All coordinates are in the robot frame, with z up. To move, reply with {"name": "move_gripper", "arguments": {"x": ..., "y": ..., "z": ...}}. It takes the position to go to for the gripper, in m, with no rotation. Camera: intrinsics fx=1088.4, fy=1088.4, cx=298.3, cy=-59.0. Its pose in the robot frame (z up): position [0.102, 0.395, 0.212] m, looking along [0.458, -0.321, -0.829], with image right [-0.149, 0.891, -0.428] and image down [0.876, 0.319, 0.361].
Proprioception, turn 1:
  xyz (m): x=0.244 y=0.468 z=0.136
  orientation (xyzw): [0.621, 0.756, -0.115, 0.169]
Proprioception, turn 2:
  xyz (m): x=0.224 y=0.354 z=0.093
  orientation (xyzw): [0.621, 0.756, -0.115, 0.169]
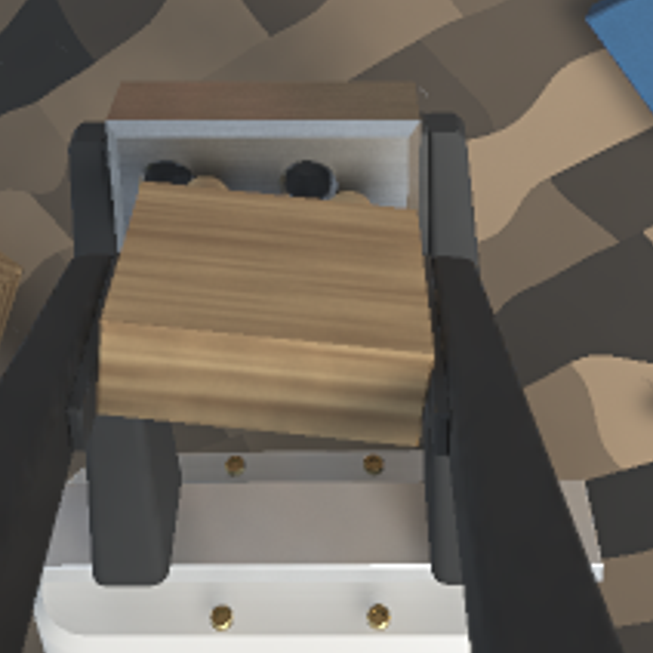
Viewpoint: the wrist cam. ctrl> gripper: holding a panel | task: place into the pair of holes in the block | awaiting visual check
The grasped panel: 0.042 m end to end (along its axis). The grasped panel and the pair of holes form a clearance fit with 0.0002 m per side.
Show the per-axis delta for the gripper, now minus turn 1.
x=-0.020 y=-0.114 z=-0.043

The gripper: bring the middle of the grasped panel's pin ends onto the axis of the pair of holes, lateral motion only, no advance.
{"name": "move_gripper", "arguments": {"x": 0.224, "y": 0.347, "z": 0.096}}

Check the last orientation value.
[0.621, 0.756, -0.115, 0.169]
